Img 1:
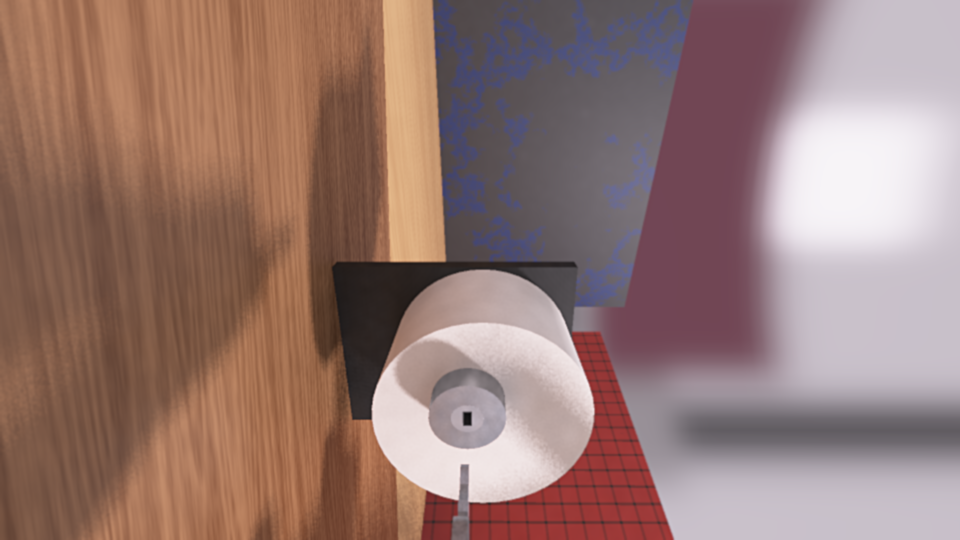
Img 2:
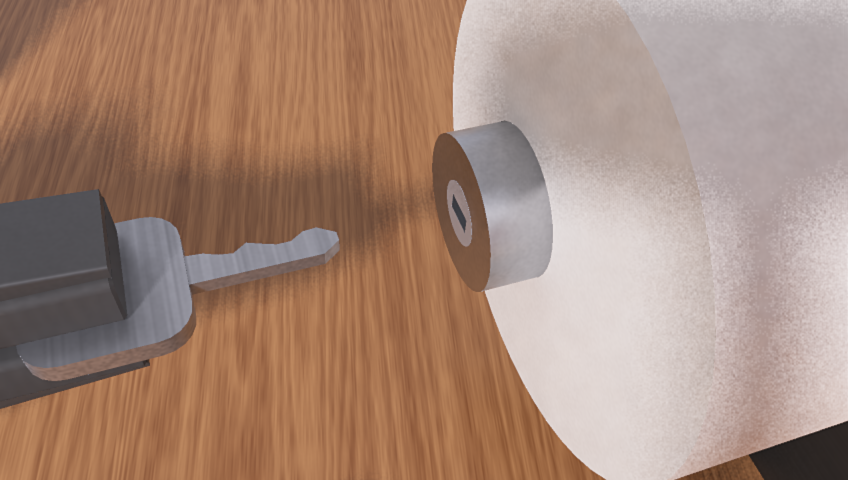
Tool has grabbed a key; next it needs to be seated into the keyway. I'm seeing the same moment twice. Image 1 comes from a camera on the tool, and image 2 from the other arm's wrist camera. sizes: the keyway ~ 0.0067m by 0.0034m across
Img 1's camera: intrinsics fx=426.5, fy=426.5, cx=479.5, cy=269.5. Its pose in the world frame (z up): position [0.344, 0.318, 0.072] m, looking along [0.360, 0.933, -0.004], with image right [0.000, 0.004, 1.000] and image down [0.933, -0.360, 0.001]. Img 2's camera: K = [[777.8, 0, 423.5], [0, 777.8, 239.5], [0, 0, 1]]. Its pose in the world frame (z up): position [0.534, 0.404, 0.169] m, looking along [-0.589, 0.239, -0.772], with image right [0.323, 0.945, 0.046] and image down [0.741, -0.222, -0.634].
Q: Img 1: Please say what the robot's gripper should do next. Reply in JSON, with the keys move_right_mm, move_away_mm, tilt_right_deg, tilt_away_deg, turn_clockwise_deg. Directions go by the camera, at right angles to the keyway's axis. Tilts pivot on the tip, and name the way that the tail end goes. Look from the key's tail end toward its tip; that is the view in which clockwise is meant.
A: {"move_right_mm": 0.0, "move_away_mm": 0.0, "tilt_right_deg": 0, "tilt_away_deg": 0, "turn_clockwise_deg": 0}
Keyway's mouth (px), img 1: (467, 418)
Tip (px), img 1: (465, 466)
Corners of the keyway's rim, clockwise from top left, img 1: (462, 411), (471, 411), (472, 426), (462, 426)
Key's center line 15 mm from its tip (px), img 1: (463, 507)
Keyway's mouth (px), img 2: (459, 213)
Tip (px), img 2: (337, 241)
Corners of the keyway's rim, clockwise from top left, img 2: (453, 193), (466, 220), (465, 233), (451, 206)
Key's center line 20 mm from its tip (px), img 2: (219, 268)
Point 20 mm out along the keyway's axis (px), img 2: (349, 238)
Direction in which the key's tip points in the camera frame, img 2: [0.95, -0.22, 0.24]
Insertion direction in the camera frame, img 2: [0.95, -0.22, 0.24]
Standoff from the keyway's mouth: 22.0 mm
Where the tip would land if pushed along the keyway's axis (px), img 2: (459, 213)
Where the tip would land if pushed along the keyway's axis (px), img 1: (467, 418)
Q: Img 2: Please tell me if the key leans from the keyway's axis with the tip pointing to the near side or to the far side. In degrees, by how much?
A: 0°
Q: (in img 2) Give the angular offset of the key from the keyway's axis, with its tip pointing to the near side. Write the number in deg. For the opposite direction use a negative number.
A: 0
